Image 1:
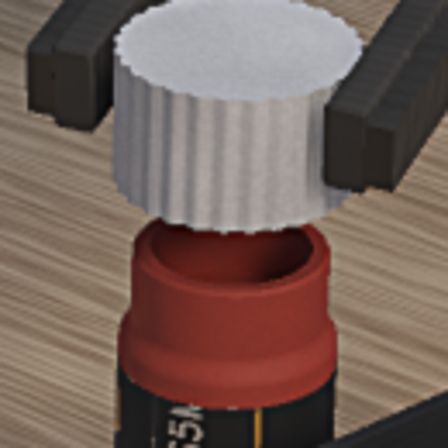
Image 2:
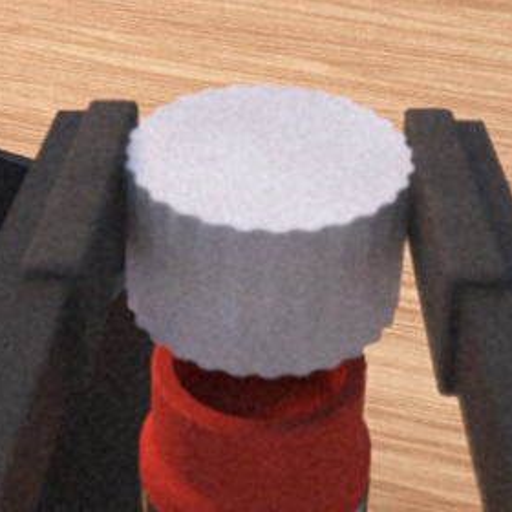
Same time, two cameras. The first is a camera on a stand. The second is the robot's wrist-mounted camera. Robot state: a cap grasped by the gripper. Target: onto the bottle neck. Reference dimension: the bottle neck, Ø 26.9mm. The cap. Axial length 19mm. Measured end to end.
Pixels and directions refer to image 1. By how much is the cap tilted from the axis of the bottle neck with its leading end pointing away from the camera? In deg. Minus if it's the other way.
0
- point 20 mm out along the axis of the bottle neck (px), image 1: [237, 113]
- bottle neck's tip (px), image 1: [231, 246]
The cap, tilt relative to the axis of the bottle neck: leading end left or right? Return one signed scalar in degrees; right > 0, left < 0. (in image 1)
0
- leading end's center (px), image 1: [234, 175]
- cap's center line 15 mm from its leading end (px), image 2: [268, 181]
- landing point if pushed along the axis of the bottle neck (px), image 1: [231, 246]
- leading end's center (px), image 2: [263, 286]
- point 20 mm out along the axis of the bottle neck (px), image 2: [266, 224]
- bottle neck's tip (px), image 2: [260, 358]
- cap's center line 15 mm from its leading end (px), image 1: [237, 74]
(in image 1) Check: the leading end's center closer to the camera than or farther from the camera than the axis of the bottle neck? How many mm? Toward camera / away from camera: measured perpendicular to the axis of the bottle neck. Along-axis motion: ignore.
0 mm
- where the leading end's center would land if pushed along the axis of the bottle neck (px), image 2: [260, 357]
